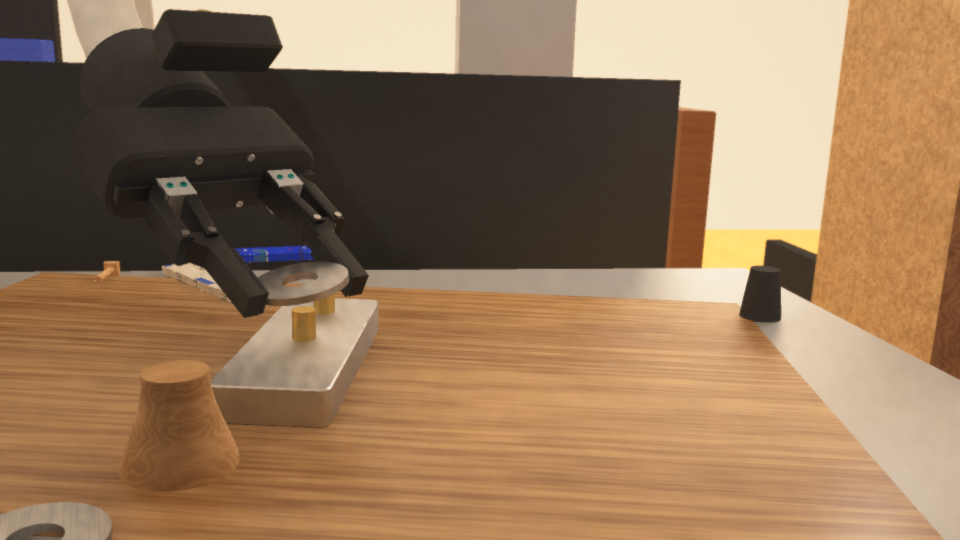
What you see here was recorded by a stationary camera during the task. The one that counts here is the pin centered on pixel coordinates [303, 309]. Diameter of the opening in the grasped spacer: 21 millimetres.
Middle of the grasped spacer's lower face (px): (300, 286)
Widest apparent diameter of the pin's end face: 24 px
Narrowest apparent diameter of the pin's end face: 7 px
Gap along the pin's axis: 25.3 mm
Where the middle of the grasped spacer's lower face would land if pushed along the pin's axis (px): (301, 330)
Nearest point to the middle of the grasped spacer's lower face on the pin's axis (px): (302, 269)
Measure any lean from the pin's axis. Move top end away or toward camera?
away
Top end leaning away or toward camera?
toward
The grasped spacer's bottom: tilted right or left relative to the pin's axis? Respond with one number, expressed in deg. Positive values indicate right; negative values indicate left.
+9
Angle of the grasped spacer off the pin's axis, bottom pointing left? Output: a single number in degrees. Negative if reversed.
-9
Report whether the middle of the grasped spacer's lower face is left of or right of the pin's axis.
Left
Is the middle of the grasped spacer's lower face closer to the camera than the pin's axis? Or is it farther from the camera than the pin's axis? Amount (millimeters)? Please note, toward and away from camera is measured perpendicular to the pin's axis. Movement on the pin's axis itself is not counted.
Closer, 41.1 mm
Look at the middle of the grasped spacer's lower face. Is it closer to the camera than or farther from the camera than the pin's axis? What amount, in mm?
Closer, 41.1 mm
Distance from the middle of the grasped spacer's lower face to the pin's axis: 41.2 mm
